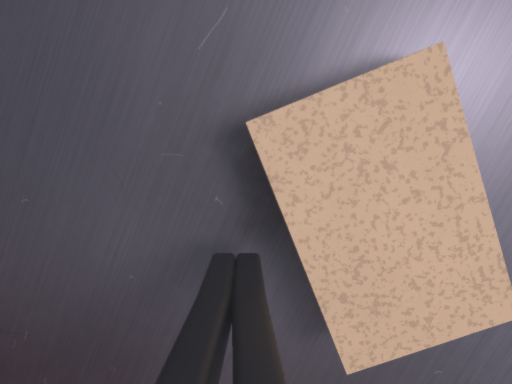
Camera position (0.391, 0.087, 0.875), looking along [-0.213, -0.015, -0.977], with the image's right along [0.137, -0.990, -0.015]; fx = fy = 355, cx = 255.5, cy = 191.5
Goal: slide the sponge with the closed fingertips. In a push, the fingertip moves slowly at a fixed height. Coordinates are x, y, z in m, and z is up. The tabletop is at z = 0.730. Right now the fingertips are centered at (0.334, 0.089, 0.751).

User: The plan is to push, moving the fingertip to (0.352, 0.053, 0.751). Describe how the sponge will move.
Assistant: It slides along with almost no turn.

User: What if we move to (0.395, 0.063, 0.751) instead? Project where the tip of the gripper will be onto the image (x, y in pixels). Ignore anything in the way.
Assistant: (332, 113)
